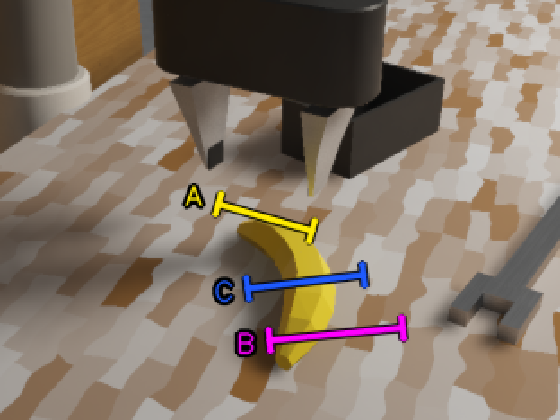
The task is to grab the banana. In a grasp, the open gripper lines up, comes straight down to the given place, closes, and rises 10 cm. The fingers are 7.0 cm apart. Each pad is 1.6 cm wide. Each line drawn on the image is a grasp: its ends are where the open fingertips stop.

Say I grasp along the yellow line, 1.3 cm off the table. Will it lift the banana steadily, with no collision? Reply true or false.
false
